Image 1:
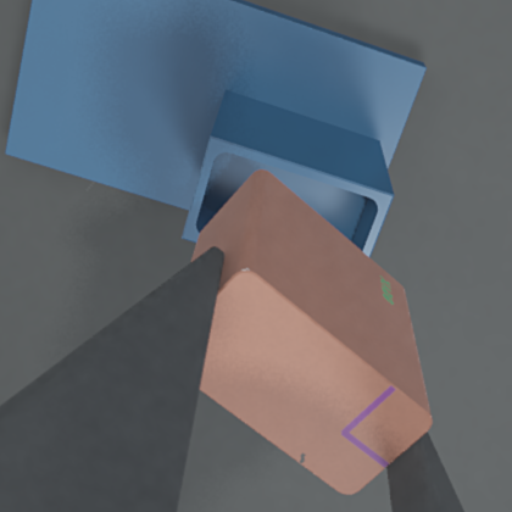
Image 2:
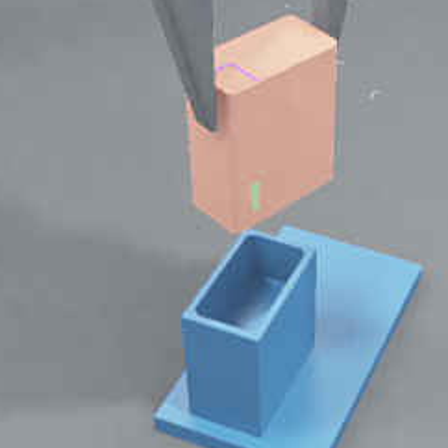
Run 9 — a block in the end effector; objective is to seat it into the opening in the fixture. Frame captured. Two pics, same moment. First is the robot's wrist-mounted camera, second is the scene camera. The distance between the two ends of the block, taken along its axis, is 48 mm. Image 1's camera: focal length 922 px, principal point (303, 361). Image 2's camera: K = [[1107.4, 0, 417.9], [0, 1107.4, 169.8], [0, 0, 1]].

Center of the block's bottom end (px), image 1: (303, 266)
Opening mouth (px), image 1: (286, 217)
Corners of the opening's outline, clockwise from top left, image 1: (217, 148), (382, 201), (351, 281), (192, 233)
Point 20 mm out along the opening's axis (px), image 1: (285, 248)
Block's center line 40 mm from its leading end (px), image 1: (300, 364)
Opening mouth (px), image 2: (251, 280)
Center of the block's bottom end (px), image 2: (264, 189)
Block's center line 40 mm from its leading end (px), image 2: (262, 77)
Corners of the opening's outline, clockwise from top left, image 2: (248, 232), (307, 250), (254, 333), (191, 313)
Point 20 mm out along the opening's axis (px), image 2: (250, 234)
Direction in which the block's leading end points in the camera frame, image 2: [-0.07, 0.78, 0.62]
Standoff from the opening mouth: 42 mm
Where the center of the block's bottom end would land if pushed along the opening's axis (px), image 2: (266, 290)
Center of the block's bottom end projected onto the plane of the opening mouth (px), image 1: (303, 196)
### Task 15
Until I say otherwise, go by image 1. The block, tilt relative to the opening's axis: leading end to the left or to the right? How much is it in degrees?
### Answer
Right, 1 degree
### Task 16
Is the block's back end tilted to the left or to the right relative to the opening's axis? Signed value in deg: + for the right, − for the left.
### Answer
-1
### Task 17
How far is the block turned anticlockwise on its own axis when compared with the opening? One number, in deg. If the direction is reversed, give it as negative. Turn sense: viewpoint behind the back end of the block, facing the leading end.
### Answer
-24
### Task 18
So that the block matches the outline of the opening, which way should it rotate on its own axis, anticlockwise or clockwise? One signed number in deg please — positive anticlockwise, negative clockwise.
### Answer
24
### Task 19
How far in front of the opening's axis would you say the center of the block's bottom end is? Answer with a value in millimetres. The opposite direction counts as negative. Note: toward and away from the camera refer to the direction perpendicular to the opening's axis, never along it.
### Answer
5
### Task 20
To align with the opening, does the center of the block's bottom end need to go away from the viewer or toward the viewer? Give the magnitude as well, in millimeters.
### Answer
Away, 5 mm
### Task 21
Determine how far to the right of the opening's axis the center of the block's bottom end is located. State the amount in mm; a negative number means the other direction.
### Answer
4
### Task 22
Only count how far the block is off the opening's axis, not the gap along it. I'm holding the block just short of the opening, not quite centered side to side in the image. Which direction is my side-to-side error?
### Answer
Rightward.
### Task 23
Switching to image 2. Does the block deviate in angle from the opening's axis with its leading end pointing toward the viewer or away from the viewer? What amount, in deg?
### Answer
0 degrees
